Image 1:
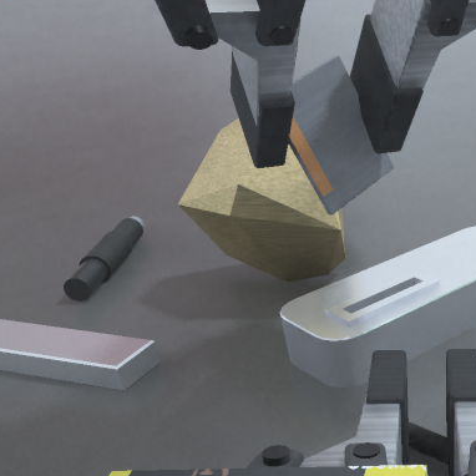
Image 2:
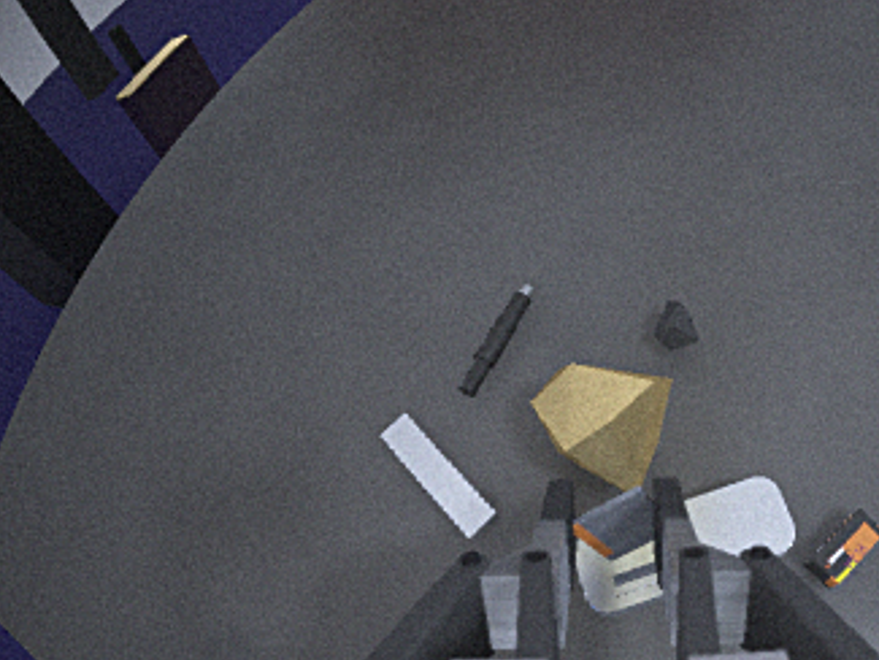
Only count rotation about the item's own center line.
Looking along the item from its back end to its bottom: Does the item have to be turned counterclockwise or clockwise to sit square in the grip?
clockwise
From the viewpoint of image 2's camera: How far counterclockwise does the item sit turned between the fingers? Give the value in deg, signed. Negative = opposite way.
19
